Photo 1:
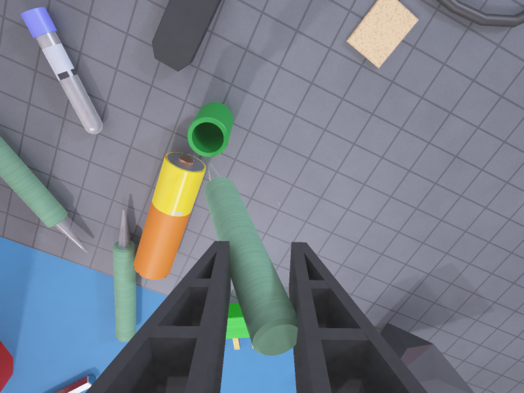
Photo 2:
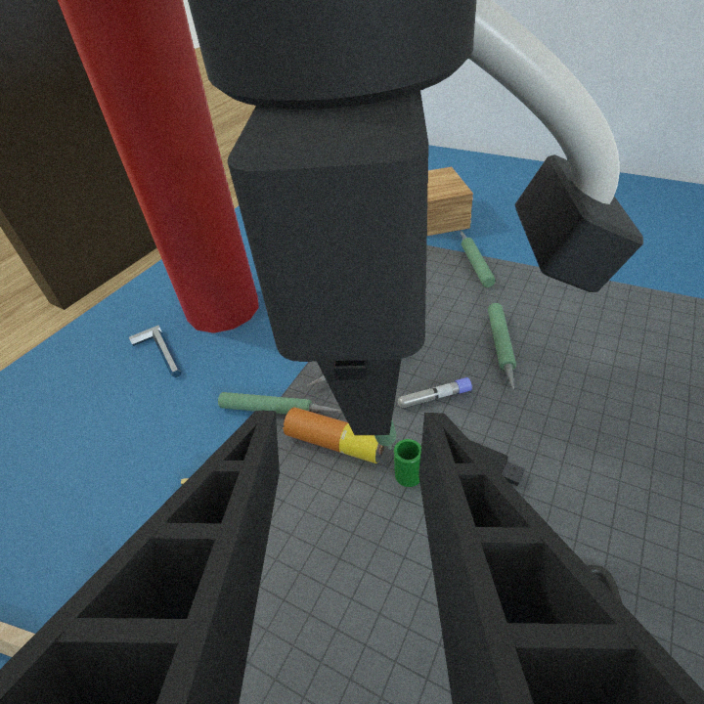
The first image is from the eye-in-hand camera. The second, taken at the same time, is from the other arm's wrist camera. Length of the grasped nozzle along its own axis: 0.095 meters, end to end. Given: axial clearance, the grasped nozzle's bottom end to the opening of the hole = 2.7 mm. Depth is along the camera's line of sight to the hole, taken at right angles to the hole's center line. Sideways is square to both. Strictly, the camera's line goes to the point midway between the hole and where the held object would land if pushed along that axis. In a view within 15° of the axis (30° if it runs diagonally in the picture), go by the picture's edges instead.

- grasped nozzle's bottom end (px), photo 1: (209, 164)
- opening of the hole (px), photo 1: (207, 137)
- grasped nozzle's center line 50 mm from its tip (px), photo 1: (235, 228)
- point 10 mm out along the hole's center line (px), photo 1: (204, 145)
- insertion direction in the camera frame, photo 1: [0.00, -0.45, 0.89]
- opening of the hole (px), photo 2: (408, 450)
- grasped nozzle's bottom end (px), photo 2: (390, 448)
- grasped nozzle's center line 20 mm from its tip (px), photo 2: (386, 438)
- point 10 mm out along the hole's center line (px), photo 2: (407, 440)
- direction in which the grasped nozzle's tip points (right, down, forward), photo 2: [0.17, 0.48, 0.86]
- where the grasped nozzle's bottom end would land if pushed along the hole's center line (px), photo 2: (390, 451)
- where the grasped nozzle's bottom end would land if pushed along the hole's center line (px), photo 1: (210, 161)
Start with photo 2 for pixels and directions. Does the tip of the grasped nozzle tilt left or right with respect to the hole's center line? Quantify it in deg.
right, 4.5°
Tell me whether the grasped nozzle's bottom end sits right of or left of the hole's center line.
left
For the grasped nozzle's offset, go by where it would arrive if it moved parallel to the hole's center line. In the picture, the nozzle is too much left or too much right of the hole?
Too much left
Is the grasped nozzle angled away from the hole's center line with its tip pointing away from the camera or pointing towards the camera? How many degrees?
away, 16.8°
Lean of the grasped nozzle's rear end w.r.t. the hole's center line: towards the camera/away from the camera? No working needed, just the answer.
towards
